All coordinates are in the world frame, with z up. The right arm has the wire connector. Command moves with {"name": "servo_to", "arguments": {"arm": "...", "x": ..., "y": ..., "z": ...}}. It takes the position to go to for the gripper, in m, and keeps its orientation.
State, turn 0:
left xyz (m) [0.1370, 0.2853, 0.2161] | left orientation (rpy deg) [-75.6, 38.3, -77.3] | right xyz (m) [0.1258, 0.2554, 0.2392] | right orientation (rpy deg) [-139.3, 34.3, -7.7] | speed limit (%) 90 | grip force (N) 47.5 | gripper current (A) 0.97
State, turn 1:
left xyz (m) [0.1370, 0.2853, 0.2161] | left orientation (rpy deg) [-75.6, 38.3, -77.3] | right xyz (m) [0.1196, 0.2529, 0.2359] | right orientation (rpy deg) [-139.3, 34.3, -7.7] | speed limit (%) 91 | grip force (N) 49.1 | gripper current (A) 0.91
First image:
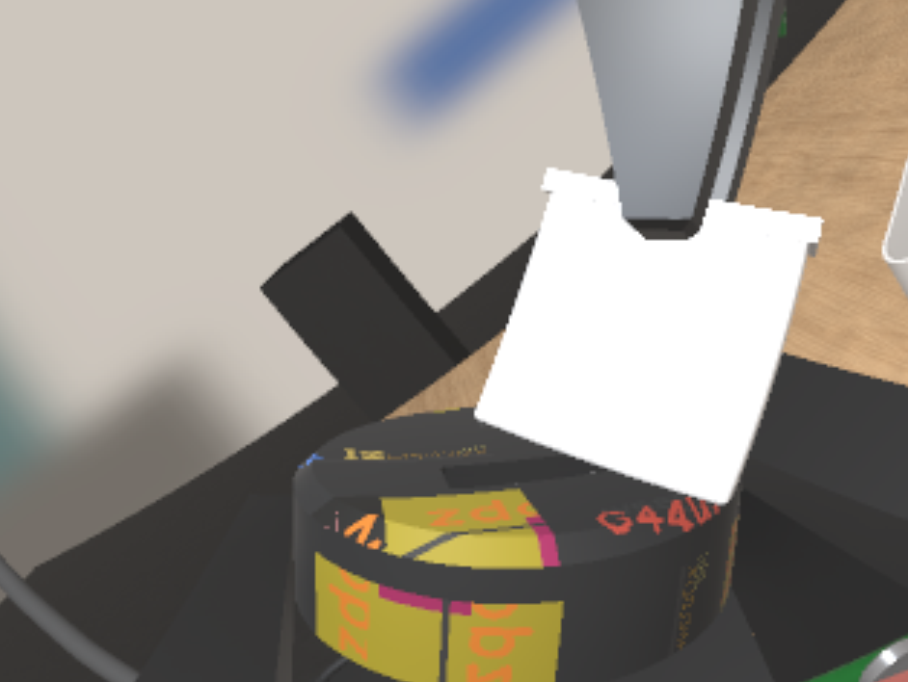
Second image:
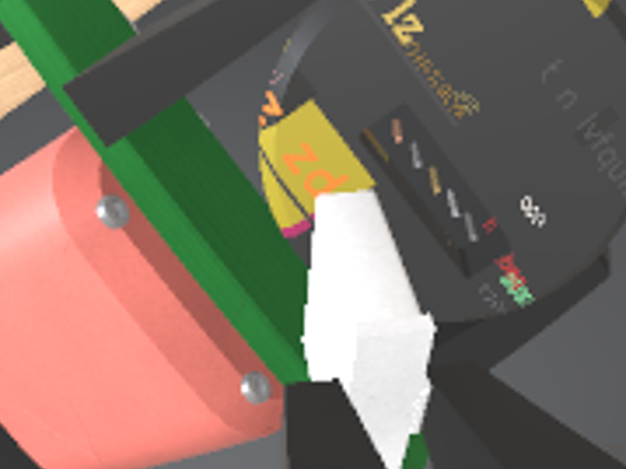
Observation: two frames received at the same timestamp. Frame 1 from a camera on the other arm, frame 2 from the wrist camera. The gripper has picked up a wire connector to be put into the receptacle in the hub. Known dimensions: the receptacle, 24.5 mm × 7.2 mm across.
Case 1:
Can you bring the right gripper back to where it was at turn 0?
{"name": "servo_to", "arguments": {"arm": "right", "x": 0.1258, "y": 0.2554, "z": 0.2392}}
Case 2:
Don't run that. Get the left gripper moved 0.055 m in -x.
{"name": "servo_to", "arguments": {"arm": "left", "x": 0.0820, "y": 0.2853, "z": 0.2161}}
